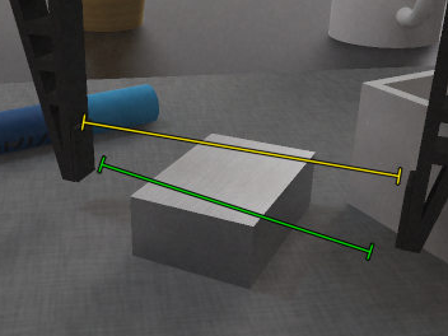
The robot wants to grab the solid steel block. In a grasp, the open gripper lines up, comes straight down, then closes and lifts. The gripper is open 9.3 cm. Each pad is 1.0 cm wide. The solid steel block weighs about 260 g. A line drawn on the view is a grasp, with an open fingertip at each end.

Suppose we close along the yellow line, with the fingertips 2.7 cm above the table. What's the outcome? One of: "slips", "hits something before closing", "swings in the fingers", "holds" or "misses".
misses
